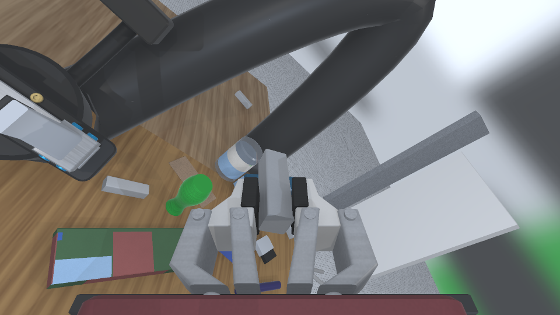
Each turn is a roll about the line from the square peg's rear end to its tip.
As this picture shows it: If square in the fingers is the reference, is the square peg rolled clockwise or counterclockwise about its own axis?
clockwise

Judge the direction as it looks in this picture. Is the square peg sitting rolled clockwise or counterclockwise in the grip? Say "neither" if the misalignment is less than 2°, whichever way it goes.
clockwise

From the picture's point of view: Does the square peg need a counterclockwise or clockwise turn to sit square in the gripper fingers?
counterclockwise
